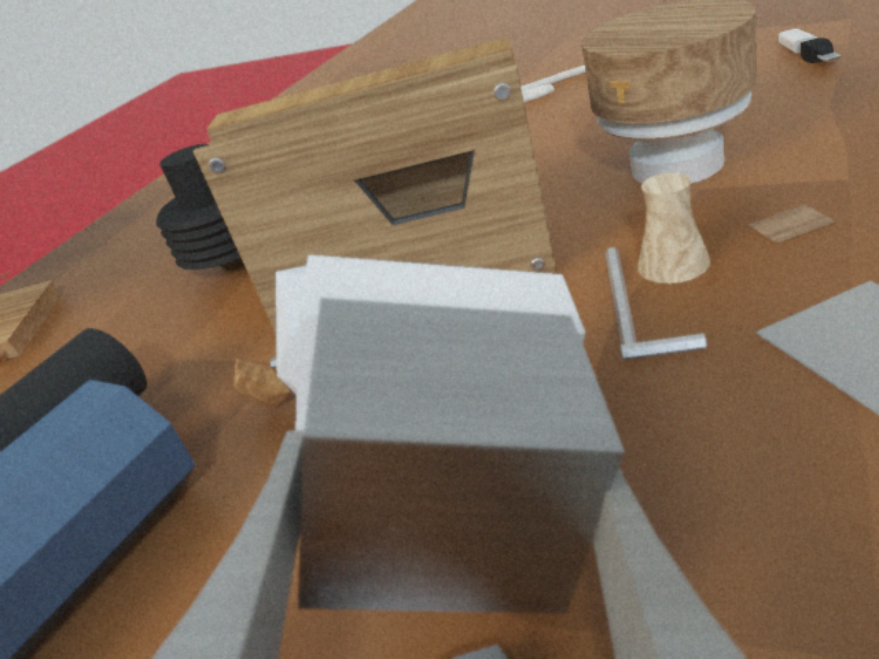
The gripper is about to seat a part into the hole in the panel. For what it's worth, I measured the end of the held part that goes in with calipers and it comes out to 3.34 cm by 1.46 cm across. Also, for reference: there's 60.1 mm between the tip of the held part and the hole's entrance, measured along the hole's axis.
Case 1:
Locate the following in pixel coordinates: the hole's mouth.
(421,191)
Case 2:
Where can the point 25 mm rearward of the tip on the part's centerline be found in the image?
(431,345)
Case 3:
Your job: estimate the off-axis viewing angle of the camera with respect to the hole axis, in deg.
23
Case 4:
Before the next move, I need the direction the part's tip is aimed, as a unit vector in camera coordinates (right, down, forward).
[-0.07, -0.56, 0.82]
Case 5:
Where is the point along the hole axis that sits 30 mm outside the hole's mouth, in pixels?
(420,235)
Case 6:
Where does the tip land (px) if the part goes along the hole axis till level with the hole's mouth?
(425,185)
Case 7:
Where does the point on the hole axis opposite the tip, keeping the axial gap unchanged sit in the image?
(420,291)
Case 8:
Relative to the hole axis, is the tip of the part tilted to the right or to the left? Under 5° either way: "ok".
ok
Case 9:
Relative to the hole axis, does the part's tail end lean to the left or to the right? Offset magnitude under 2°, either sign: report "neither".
right
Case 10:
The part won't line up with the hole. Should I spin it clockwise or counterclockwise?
Spin it 21° counterclockwise.
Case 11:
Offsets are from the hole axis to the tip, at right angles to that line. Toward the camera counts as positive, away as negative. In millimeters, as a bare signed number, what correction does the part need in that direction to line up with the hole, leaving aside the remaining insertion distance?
-2
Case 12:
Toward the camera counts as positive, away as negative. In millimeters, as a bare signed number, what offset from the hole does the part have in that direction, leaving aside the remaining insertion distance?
2
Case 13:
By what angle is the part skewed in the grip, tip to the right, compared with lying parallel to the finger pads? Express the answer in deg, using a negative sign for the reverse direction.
-4
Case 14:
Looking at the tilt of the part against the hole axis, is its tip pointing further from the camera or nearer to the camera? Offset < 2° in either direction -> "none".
none
